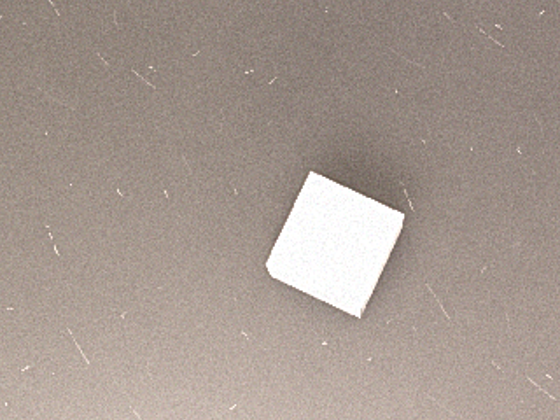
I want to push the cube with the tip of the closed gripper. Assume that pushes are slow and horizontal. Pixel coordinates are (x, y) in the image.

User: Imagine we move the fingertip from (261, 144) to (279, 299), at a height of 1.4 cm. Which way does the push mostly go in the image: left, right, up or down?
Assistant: down

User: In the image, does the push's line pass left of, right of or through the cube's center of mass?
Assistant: Left of it

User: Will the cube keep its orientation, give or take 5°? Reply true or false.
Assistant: false
